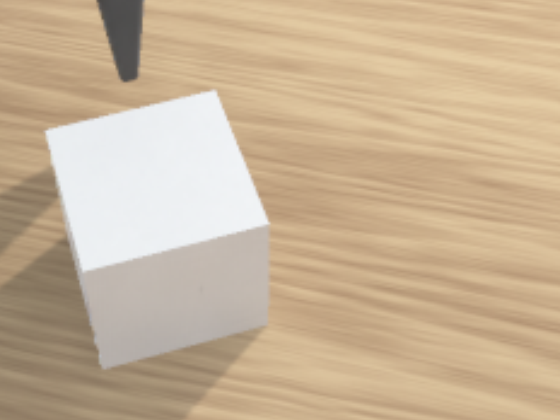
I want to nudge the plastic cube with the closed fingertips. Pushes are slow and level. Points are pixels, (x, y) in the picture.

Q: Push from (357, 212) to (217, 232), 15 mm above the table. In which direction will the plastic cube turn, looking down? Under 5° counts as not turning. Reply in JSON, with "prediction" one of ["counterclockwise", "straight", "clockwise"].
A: {"prediction": "straight"}
